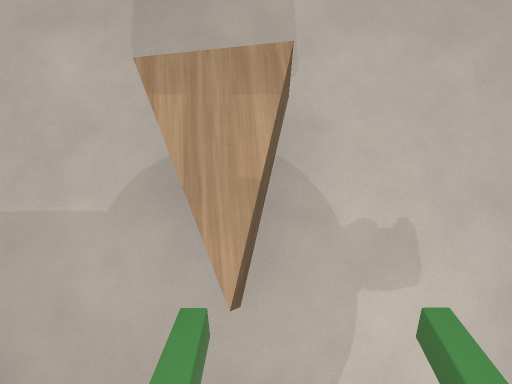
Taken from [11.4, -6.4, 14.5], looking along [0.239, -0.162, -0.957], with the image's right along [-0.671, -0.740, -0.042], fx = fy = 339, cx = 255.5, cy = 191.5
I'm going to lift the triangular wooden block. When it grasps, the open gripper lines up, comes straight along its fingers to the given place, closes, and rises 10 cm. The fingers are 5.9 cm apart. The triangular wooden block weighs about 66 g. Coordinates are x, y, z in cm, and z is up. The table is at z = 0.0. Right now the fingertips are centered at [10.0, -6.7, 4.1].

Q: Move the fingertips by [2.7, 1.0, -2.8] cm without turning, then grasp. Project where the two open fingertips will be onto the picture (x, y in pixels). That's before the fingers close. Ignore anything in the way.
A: [156, 277] and [313, 277]

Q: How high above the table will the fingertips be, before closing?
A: 1.4 cm

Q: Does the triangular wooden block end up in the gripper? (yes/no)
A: yes

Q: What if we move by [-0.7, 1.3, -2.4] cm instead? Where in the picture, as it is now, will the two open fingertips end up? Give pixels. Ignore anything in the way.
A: [206, 360] and [382, 361]

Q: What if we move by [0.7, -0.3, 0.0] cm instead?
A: [201, 295] and [405, 294]

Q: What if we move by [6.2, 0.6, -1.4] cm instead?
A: [93, 198] and [255, 195]

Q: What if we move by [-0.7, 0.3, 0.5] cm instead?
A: [213, 354] and [441, 355]
